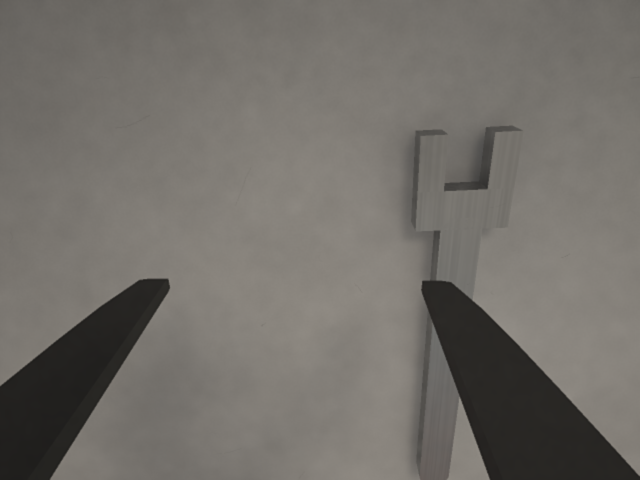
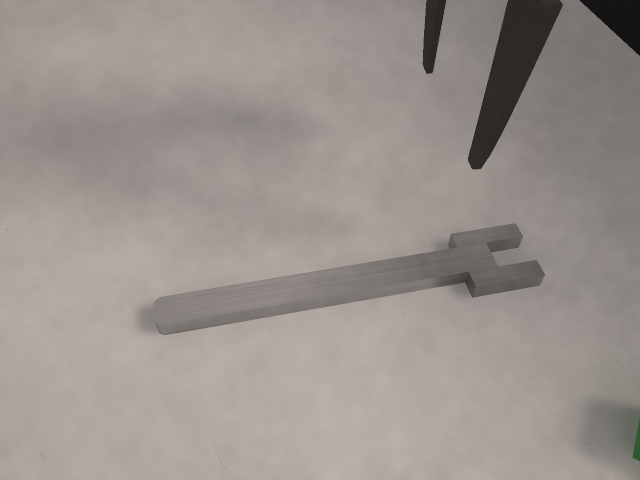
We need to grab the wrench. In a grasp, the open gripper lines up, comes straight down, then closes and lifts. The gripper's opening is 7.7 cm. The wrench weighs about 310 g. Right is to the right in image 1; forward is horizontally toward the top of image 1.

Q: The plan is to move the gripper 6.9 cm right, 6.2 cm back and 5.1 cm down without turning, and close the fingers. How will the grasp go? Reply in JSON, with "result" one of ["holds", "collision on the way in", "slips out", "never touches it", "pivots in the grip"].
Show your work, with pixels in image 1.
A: Open fingertips: (368, 336) and (527, 338)
Their height above the table: 0.6 cm
Way in: clear.
The fingers overlap it by 0.4 cm from their tips.
Width at the pads: 1.6 cm
Once gripped, the pads press on it head-on.
Weight: about 310 g
Center of mass: (447, 325), 0.7 cm horizontally from the middle of where it's gripped
The pads can hold that.
Answer: {"result": "holds"}

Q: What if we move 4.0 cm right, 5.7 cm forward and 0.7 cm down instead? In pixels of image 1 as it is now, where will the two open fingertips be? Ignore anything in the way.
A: (294, 80) and (599, 79)

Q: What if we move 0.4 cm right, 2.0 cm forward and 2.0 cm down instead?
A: (194, 197) and (429, 198)

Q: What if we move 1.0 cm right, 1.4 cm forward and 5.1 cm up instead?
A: (109, 375) and (551, 381)

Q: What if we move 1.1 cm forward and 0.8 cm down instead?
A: (172, 239) and (419, 240)
